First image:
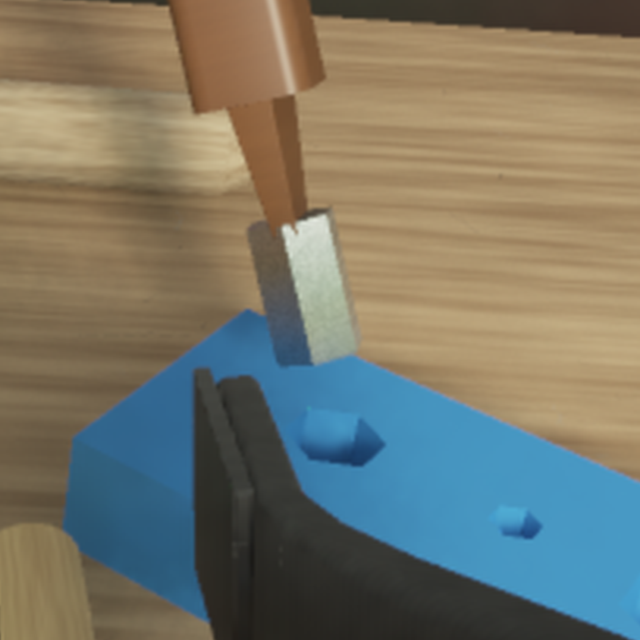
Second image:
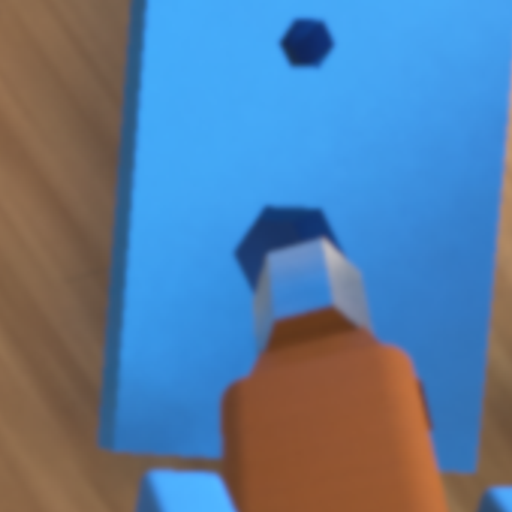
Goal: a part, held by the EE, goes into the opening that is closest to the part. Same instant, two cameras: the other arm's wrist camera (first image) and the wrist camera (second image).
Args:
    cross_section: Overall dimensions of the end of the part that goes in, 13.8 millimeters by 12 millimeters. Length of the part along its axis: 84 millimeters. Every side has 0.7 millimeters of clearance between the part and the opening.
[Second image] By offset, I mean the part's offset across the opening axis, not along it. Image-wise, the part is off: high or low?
Low
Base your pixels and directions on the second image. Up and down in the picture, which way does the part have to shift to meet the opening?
Up
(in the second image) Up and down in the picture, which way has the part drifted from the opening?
Down
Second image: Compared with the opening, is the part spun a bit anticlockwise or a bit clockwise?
anticlockwise
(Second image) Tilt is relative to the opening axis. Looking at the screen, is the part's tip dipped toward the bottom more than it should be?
No
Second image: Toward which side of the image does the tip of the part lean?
Right
